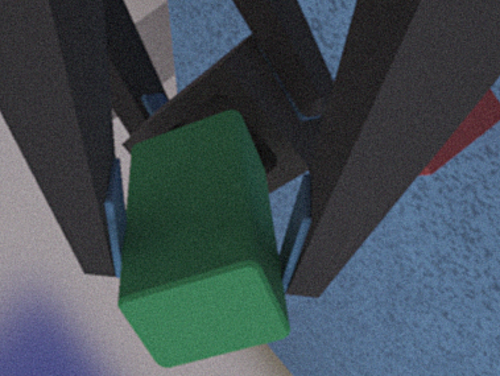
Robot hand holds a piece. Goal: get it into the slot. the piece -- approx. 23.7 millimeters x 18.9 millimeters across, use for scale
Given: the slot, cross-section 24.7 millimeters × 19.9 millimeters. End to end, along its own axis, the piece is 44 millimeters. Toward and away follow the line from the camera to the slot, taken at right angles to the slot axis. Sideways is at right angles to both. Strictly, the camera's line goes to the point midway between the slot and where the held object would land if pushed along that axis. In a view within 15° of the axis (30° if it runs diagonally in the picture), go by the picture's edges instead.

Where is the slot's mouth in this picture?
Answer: (210, 156)

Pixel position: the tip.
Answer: (198, 161)

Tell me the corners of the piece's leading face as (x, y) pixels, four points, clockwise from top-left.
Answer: (132, 146), (235, 108), (264, 175), (166, 207)

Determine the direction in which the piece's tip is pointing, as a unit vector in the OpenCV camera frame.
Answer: [0.05, -0.64, 0.77]

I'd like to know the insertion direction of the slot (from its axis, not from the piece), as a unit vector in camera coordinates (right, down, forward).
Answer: [0.43, -0.50, 0.75]

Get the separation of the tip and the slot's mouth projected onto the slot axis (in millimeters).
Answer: 6.6 mm

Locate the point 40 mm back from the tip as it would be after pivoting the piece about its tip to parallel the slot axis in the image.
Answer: (110, 267)

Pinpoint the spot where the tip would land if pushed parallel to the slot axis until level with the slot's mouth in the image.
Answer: (209, 147)

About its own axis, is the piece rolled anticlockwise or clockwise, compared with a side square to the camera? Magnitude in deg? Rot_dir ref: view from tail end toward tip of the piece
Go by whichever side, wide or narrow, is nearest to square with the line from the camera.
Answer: anticlockwise, 20 degrees

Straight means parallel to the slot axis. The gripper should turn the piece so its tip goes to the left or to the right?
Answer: So the tip goes to the right.

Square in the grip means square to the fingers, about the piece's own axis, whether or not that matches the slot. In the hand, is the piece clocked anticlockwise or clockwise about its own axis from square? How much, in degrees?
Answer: anticlockwise, 25 degrees

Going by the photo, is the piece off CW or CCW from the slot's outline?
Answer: It's off 22° CW.

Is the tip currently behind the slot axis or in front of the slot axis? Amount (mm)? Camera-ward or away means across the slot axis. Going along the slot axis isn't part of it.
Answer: in front, 1.6 mm

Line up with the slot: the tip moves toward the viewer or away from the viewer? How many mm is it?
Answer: away, 1.6 mm

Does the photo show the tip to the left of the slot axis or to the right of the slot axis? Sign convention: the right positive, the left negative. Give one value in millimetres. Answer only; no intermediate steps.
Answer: -1.2

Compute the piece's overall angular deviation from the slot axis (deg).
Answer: 24 degrees

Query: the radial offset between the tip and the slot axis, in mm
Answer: 2.0 mm
